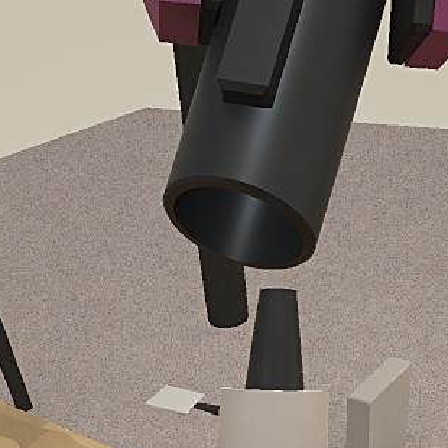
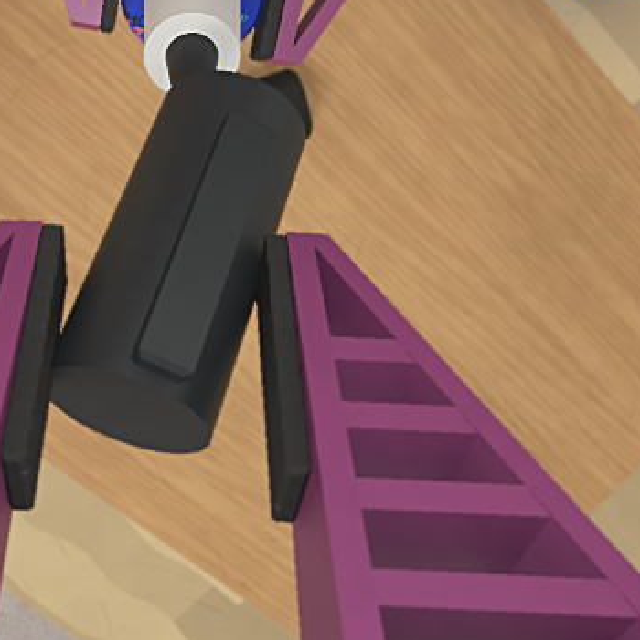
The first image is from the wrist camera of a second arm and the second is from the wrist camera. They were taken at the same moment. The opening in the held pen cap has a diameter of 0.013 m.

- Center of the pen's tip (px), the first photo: [278, 290]
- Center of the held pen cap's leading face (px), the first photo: [238, 229]
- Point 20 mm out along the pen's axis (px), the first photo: [286, 67]
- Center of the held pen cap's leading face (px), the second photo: [233, 124]
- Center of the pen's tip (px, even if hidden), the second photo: [191, 104]
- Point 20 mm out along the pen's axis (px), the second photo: [191, 225]
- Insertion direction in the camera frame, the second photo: [0.04, -0.72, 0.69]
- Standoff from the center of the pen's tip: 5.3 mm
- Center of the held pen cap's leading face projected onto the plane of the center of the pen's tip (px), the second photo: [231, 96]
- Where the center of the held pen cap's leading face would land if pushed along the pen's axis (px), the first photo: [237, 287]

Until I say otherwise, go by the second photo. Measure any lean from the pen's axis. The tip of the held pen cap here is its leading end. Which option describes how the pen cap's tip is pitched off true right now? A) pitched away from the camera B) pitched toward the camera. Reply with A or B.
B

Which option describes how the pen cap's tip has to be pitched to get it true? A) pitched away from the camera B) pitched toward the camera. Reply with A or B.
A

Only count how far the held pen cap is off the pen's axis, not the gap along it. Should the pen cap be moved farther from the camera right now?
Yes

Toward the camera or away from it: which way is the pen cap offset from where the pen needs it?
Toward

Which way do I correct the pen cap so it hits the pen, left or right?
left

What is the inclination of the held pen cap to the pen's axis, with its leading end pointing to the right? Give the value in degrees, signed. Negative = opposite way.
+18

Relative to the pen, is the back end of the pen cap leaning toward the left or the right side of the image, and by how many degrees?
Toward the left side, 18 degrees

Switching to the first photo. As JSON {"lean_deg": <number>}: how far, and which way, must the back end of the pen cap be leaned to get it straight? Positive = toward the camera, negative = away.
{"lean_deg": 16}

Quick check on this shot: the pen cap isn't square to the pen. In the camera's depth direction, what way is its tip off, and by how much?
Toward the camera, 16°
